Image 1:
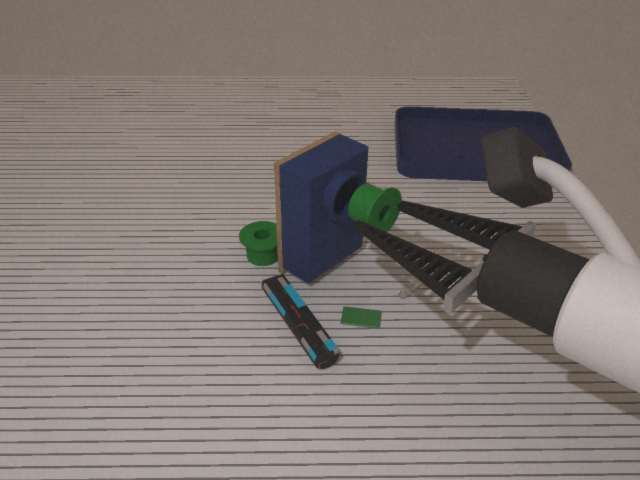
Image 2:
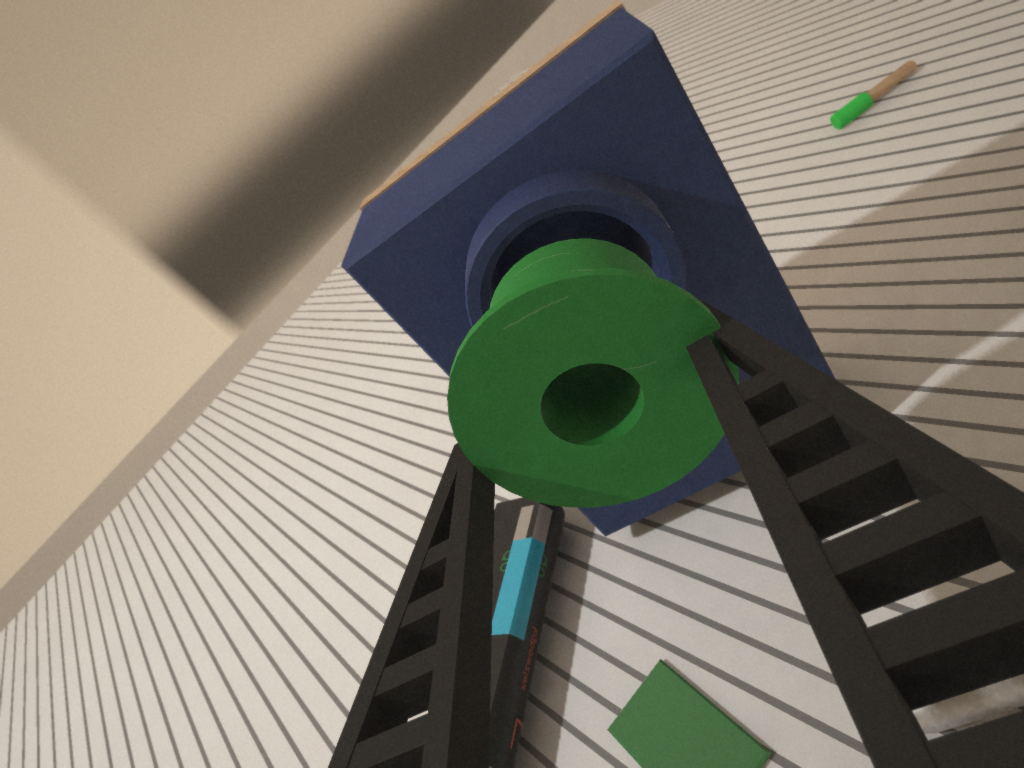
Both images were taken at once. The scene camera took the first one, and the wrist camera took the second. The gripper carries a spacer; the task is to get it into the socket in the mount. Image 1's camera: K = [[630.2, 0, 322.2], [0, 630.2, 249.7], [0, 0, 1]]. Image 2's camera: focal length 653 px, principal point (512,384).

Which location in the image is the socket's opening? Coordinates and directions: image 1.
(349,198)

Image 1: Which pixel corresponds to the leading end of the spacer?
(361,201)

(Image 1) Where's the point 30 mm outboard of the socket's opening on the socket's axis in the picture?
(377,212)

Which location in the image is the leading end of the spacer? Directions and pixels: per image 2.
(577,322)

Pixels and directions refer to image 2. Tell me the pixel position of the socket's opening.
(575,297)

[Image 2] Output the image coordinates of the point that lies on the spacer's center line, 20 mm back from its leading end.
(589,389)

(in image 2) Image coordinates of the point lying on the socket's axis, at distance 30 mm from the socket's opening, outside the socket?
(598,389)

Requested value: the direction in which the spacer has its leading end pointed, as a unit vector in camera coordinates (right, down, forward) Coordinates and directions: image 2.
[-0.01, -0.58, 0.81]

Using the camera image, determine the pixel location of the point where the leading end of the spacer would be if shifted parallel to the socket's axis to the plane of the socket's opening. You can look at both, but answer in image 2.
(568,287)

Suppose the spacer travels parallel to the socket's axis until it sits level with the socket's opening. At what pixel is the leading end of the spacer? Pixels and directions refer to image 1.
(349,195)

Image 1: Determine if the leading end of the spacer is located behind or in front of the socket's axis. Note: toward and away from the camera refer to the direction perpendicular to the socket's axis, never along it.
In front

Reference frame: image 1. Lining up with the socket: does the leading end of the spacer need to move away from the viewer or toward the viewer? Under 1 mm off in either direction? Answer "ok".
Away

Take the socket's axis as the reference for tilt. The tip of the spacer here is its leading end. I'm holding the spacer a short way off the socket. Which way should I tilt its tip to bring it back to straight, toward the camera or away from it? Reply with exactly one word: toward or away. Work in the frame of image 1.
toward

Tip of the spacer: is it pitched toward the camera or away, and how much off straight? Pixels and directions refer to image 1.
Away, 2°

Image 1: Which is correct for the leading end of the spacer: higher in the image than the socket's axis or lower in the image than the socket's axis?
Higher
